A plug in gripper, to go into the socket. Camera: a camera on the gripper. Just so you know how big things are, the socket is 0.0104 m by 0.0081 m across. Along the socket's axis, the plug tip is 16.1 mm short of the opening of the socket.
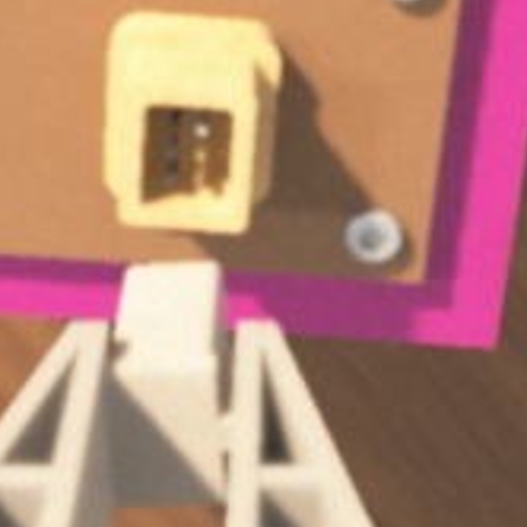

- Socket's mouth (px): (186, 159)
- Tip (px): (179, 316)
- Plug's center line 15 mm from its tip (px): (166, 416)
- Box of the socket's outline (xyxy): [137, 101, 236, 215]
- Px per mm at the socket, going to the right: 11.4
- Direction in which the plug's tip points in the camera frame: [0.00, -0.42, 0.91]
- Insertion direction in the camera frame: [0.00, -0.45, 0.89]
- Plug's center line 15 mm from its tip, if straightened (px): (167, 422)
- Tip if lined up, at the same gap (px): (175, 247)
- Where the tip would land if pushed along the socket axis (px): (189, 223)
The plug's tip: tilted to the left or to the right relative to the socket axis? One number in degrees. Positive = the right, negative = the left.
0.4
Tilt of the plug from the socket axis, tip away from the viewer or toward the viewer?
Away
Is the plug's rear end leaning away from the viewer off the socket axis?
No
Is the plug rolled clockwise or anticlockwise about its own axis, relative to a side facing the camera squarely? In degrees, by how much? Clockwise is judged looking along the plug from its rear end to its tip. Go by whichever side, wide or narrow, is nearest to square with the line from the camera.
Anticlockwise, 11.4 degrees
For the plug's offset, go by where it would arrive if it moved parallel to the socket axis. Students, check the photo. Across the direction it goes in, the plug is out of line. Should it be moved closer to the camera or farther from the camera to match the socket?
Closer
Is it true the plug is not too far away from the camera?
No
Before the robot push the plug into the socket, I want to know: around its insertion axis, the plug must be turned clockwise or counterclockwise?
Clockwise
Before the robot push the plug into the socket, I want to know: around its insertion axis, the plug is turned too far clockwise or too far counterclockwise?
Too far counterclockwise
